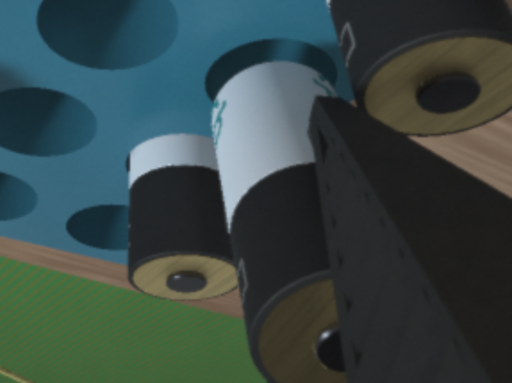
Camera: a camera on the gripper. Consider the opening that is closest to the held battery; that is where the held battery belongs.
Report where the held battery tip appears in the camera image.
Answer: [274, 115]

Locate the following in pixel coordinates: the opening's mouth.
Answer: [270, 81]

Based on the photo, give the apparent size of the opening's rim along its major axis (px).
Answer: 133

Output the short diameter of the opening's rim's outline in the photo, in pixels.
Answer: 80

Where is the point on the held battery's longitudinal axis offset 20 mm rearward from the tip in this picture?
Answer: [296, 183]

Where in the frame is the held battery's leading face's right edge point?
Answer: [338, 103]

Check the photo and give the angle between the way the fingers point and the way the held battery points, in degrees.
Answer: 0

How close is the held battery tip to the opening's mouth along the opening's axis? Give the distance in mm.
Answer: 9.1 mm

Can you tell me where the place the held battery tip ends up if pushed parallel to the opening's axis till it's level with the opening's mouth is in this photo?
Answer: [268, 79]

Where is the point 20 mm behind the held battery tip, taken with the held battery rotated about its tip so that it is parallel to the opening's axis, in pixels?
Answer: [290, 208]

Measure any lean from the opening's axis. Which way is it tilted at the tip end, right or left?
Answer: left

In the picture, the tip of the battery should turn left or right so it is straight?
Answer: right

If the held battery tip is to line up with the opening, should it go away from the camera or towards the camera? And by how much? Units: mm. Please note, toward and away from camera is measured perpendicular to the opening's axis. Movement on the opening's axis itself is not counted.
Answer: 0.9 mm away

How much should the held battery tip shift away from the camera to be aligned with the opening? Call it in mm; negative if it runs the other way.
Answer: +0.9

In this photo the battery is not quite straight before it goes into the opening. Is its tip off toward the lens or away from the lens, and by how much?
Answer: Away from the lens, 19°

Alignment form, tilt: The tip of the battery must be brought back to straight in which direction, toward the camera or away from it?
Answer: The tip must be brought back 19° toward the camera.
